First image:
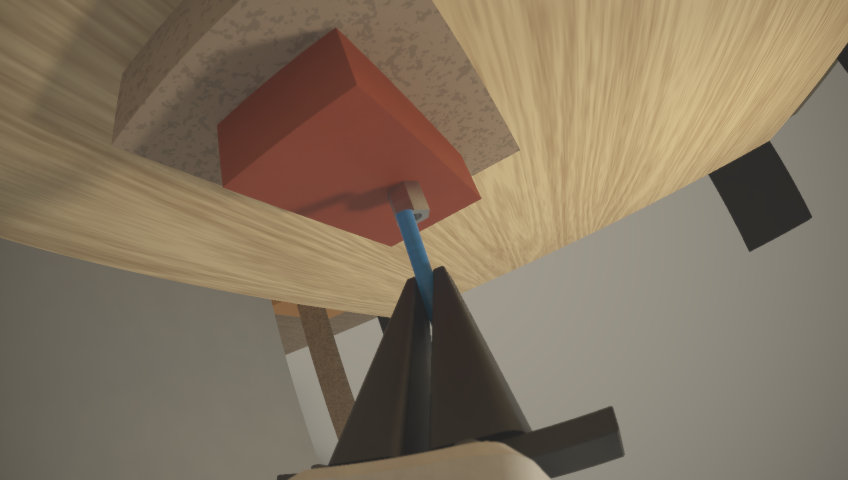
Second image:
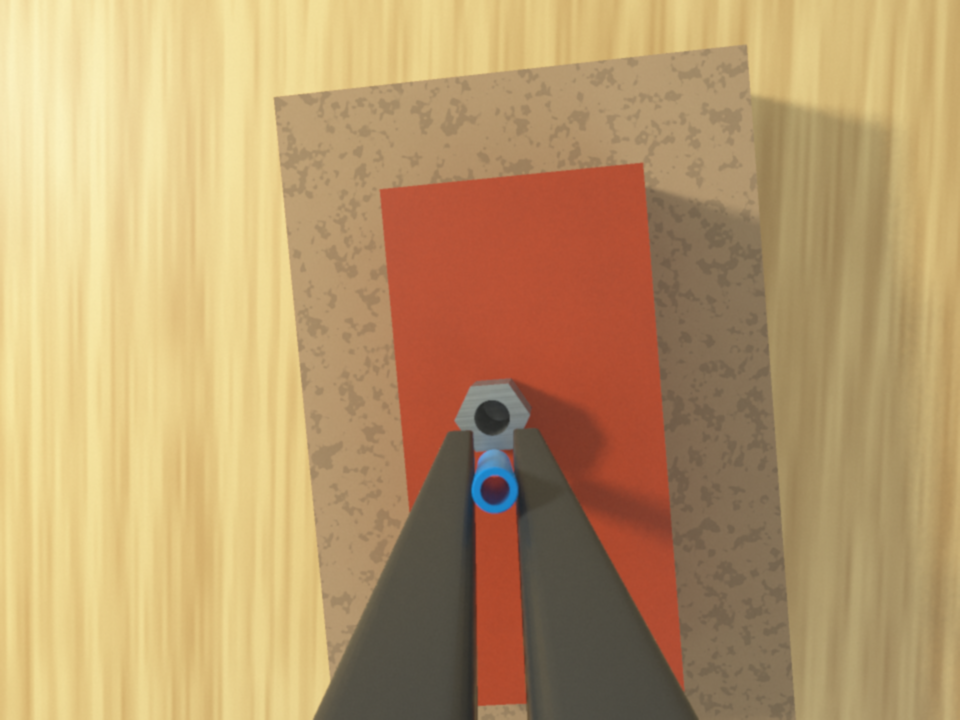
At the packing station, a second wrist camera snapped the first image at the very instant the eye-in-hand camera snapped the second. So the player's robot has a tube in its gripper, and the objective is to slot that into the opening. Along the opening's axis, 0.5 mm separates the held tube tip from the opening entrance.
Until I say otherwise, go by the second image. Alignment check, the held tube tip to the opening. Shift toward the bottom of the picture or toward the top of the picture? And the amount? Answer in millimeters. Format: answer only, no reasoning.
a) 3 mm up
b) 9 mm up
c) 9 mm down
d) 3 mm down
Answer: b
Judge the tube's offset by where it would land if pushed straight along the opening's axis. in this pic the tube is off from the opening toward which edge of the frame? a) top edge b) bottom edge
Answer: b
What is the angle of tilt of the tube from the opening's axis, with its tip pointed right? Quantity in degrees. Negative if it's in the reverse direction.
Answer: -4
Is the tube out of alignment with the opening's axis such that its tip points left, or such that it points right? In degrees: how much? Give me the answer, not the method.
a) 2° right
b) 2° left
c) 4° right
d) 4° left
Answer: d
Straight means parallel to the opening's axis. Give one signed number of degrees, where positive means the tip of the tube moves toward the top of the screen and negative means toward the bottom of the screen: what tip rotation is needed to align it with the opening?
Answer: 6
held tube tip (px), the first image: (403, 213)
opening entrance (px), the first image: (413, 218)
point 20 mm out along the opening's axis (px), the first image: (432, 266)
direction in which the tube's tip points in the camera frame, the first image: [-0.31, -0.92, 0.23]
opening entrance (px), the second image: (492, 417)
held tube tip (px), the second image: (494, 466)
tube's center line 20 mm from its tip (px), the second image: (494, 475)
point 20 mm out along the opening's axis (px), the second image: (483, 432)
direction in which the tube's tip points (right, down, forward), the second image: [0.01, 0.05, 1.00]
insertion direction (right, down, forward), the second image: [0.08, -0.05, 1.00]
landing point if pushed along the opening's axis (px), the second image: (494, 465)
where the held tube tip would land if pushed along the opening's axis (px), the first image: (403, 211)
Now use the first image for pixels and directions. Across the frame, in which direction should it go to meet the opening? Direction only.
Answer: right
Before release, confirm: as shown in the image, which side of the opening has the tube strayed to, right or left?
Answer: Left
